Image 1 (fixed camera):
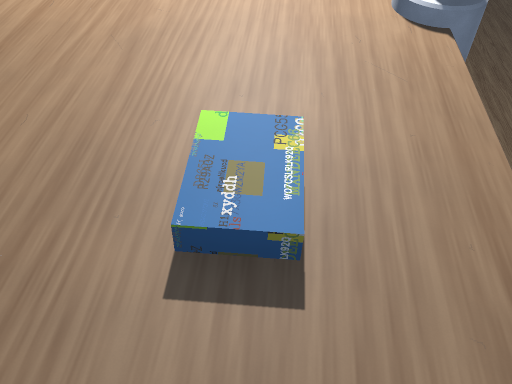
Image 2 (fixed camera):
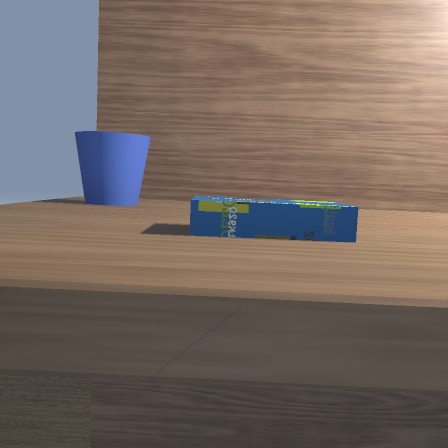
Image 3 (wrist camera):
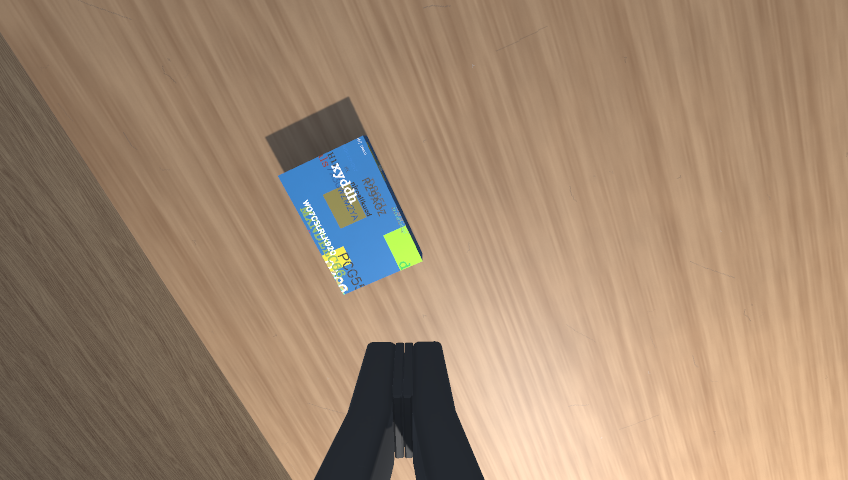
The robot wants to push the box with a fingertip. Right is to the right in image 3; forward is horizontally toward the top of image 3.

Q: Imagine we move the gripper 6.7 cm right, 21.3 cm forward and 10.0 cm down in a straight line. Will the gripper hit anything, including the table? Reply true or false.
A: false
